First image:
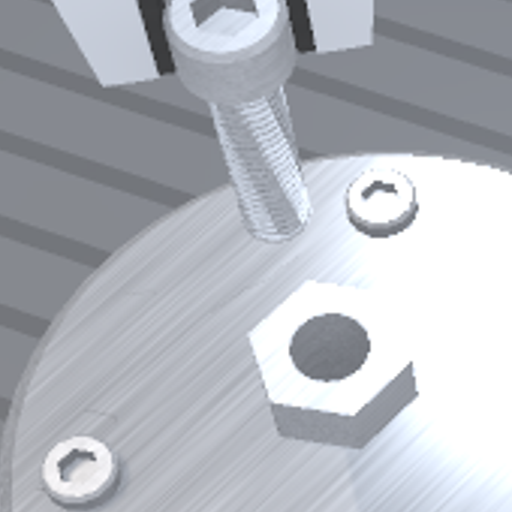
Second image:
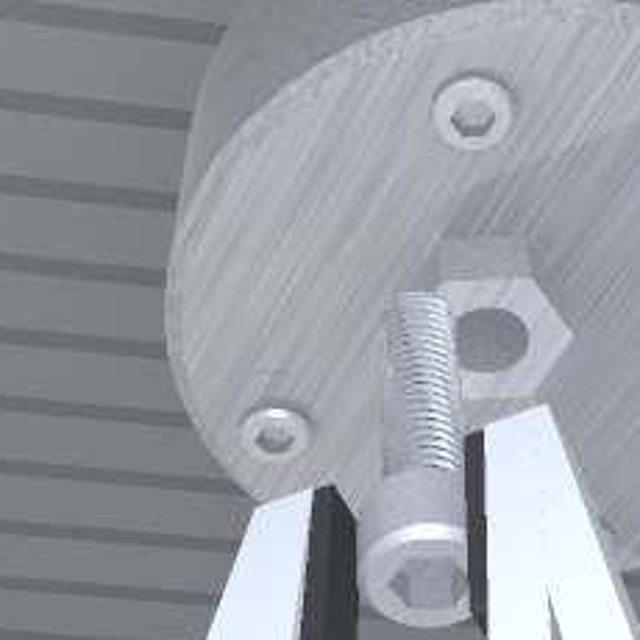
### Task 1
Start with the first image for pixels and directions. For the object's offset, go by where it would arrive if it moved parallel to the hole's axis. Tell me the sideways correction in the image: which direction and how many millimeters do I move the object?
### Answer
Right, 1.7 mm

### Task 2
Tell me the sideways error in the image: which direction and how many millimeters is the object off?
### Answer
Left, 1.7 mm

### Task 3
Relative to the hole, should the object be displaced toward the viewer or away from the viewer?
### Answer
Toward the viewer
